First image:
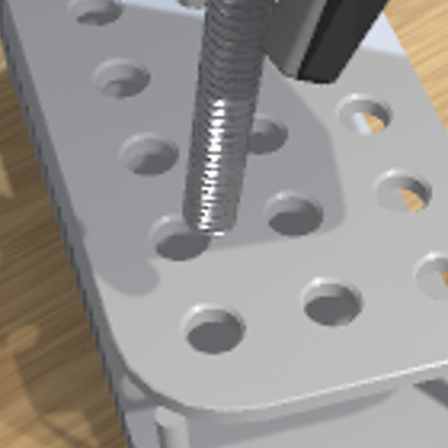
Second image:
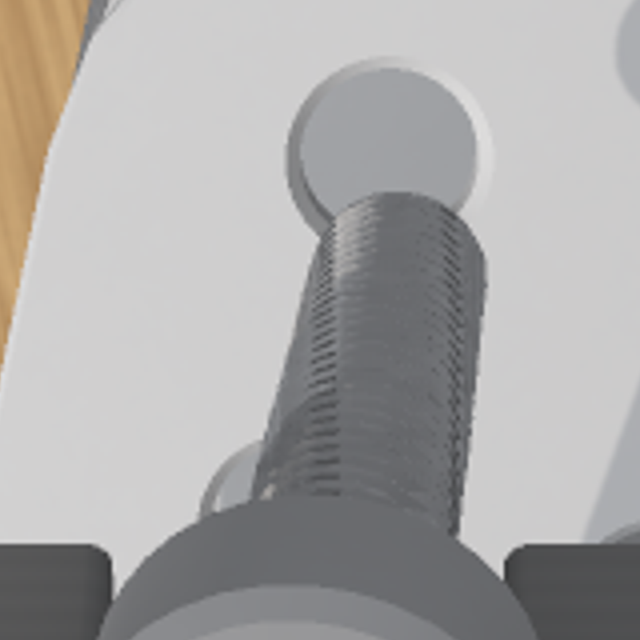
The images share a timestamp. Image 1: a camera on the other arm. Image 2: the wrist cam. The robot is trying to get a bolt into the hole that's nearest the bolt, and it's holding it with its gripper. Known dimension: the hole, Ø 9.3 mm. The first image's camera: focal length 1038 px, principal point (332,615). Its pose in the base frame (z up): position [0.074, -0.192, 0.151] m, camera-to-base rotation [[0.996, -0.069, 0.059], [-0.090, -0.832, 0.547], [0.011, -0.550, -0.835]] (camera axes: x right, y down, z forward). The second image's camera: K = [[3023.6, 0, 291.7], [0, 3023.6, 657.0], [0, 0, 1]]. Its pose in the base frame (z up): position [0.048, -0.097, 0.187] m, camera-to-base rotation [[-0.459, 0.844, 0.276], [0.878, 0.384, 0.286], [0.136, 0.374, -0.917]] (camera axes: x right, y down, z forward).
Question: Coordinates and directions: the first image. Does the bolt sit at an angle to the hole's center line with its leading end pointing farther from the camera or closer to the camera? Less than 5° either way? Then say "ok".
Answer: ok
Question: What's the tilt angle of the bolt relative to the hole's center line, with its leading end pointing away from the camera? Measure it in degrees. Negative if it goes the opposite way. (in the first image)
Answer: 1
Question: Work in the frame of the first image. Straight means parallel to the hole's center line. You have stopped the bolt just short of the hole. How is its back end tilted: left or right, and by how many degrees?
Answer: Right, 9°
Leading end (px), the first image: (209,217)
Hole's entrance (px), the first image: (212,327)
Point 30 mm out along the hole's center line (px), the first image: (202,179)
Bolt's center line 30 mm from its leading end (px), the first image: (237,25)
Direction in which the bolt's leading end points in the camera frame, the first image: [-0.22, 0.41, 0.88]
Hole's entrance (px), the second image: (389,161)
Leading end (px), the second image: (399,272)
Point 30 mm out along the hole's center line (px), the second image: (407,296)
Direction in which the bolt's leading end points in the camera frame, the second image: [0.10, -0.46, 0.88]
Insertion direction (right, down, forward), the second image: [0.00, -0.35, 0.94]
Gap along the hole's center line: 23.2 mm
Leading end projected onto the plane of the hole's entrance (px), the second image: (386,170)
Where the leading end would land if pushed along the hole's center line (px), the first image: (215,327)
